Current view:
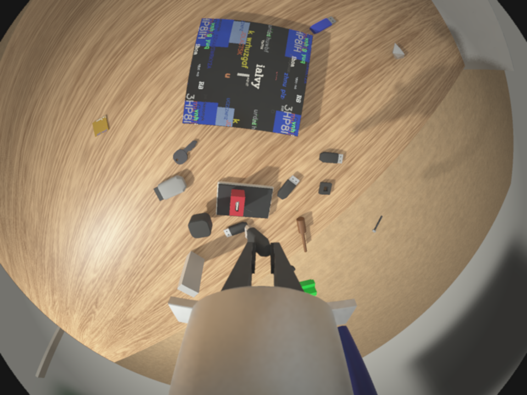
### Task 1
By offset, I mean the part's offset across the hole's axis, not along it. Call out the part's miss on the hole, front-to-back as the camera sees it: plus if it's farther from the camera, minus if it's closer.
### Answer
-8.3 mm
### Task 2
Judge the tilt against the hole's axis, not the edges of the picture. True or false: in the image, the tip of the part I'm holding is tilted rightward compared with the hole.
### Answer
False
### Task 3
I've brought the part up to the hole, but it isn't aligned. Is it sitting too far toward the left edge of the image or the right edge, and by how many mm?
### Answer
The right edge, 9.2 mm
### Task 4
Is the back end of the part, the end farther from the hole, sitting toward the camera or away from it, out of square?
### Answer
Toward the camera
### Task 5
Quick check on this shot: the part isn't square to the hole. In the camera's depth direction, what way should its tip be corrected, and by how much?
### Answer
Toward the camera, 6.7°
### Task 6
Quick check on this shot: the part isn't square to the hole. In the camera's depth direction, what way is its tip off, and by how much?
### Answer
Away from the camera, 6.7°
